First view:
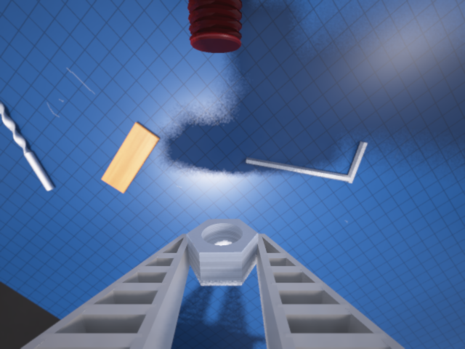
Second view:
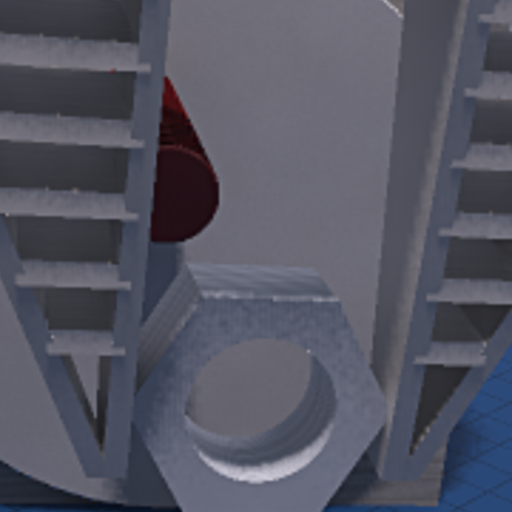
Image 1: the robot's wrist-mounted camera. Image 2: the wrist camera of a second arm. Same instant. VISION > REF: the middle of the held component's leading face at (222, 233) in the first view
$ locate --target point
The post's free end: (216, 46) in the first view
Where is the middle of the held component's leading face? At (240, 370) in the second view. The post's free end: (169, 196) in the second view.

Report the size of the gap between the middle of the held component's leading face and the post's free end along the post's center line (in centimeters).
6.6 cm

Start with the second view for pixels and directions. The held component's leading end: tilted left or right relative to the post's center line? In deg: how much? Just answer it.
left, 2°

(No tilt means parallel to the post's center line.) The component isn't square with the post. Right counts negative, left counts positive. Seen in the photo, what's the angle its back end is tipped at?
-2°

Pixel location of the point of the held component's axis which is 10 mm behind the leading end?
(256, 399)

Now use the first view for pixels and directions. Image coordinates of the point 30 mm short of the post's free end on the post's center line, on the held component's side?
(218, 145)

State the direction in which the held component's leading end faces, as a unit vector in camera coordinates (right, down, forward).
[-0.01, -0.97, -0.25]

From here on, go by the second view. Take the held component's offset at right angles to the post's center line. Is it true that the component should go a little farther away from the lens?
No

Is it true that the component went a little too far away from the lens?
Yes

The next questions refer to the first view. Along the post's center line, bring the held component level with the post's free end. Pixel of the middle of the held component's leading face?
(218, 47)

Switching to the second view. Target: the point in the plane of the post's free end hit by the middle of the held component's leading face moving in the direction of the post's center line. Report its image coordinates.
(174, 199)

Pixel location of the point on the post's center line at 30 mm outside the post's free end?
(194, 262)

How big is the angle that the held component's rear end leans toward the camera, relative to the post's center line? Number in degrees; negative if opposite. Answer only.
3

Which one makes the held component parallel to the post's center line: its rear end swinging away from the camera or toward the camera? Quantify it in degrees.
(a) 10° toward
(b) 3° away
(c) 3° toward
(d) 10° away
b

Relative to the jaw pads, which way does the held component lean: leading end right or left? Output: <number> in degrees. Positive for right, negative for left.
-1
